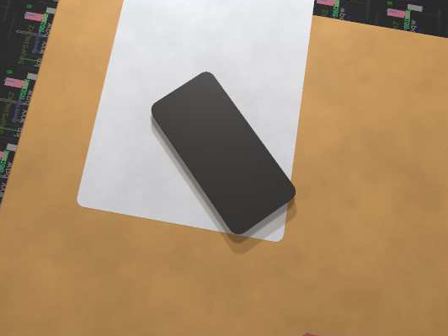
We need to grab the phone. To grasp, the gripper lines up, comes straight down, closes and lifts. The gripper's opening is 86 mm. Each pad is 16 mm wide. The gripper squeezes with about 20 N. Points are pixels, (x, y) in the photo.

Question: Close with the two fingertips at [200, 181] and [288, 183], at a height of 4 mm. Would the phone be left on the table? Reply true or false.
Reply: true
